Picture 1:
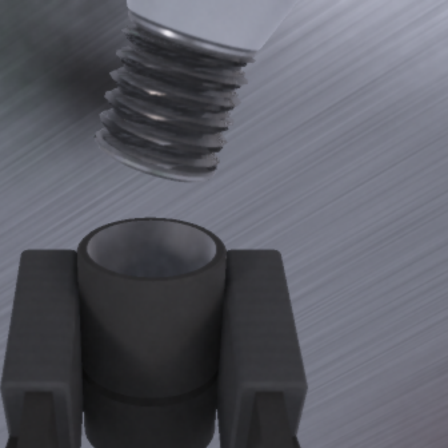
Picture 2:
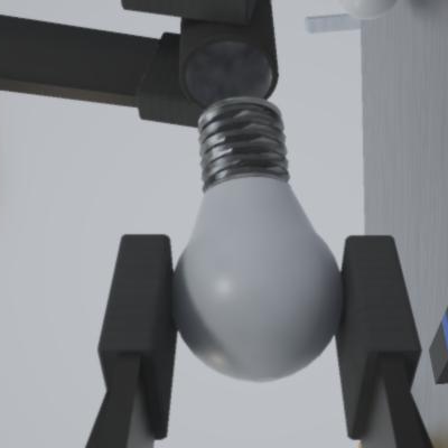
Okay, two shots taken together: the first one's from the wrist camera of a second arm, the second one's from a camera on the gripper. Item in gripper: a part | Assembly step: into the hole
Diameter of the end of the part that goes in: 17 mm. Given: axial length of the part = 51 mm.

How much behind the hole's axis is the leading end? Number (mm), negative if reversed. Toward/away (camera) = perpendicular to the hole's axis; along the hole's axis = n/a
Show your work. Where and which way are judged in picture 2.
Picture 2: leading end at (240, 118), hole at (229, 78)
Picture 1: leading end at (154, 158), hole at (151, 246)
Let g be the gap along the axis, d the offset away from picture 2's camera, and s the offset to the right in picture 2
s ≈ 1.9 mm
In picture 2 it looks 7.7 mm out along the axis: 0.63 g + 0.78 d - 0.01 s = 7.7
In picture 1 it looks 11.5 mm out along the axis: 0.9 g + 0.02 d + 0.44 s = 11.5
Solving: g = 11.8 mm, d = 0.3 mm
=> +0.3
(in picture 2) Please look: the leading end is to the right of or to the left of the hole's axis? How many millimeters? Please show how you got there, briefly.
Leading end at (240, 118), hole at (229, 78)
Gap along the axis ≈ 11.9 mm
Pushed straight in, it lands at (238, 78)
Its miss has a component of 9.0 px to the right
Scale that way ≈ 4.87 px/mm
Offset = 9.0 / 4.87 = 1.8 mm
=> 1.8 mm right
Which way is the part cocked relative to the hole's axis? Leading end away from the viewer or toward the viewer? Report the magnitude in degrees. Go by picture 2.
16° toward
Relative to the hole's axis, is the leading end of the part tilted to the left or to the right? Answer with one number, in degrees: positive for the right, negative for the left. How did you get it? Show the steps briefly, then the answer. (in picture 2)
Leading end at (240, 118)
50 mm back along its center line: (264, 372)
If it were straight, that would be at (250, 344)
The difference has a component of 13.9 px to the right
At about 6.18 px/mm, that's 13.9 / 6.18 = 2.2 mm
Its tail end leans asin(2.2 / 50) = 3° that way, so its leading end points to the left
=> -3
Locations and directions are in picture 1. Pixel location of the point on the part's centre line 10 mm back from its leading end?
(177, 83)
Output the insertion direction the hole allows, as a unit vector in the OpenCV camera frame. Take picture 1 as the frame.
[0.00, 0.86, 0.52]
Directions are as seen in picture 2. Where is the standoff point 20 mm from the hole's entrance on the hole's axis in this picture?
(231, 147)
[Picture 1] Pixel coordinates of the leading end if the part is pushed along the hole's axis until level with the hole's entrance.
(153, 240)
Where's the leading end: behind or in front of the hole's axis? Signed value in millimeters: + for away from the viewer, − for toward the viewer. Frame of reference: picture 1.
+1.9
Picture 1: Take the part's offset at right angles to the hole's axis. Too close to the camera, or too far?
Too far.
